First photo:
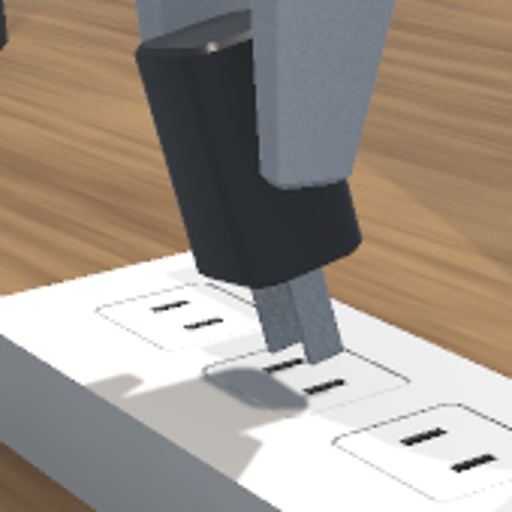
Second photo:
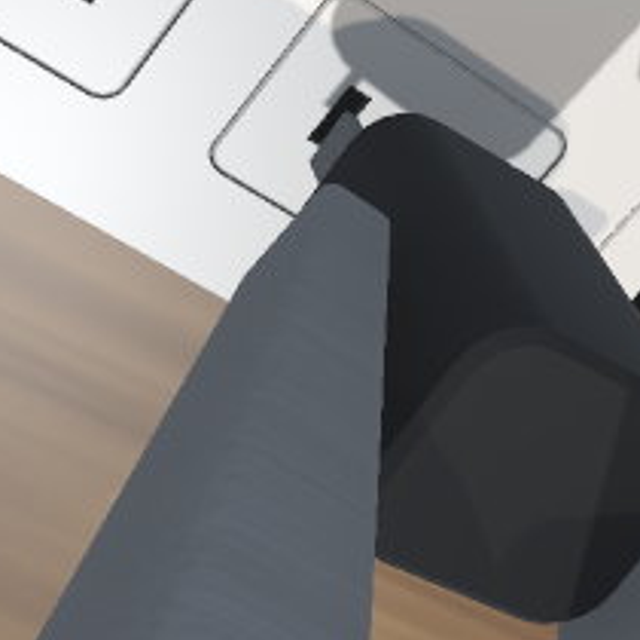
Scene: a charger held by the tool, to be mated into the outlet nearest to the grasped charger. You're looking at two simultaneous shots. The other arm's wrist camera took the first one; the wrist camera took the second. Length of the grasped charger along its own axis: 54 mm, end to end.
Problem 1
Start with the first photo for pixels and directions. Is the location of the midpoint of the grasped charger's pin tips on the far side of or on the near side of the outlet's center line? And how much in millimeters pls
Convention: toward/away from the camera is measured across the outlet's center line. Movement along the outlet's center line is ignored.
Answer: Near side, 0.8 mm
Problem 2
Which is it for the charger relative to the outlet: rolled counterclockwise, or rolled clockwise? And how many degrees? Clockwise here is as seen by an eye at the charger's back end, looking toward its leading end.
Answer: 0.0°
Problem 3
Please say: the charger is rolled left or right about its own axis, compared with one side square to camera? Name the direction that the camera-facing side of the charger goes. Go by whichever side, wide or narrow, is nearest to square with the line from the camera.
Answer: Right
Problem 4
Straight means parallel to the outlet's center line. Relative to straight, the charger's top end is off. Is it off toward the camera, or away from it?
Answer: away
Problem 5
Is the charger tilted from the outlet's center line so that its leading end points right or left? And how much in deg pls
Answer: Right, 10.7°
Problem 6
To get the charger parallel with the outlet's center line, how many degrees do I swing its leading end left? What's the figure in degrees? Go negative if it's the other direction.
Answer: 10.7
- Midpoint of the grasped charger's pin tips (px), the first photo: (306, 353)
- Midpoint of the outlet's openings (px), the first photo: (304, 375)
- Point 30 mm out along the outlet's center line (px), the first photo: (291, 199)
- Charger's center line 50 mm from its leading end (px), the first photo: (224, 55)
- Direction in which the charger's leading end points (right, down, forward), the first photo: [0.24, 0.90, 0.37]
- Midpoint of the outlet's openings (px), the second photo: (390, 151)
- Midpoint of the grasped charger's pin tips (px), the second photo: (383, 166)
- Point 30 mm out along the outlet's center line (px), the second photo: (402, 315)
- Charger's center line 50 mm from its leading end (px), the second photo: (528, 458)
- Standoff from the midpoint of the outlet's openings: 4.2 mm
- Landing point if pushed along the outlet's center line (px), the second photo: (382, 146)
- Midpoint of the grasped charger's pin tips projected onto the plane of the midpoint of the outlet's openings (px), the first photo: (307, 377)
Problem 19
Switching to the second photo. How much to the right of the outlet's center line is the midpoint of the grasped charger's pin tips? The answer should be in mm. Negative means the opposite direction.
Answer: -0.8
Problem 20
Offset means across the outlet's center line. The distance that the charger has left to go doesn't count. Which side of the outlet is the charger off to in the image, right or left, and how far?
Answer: Left, 0.8 mm
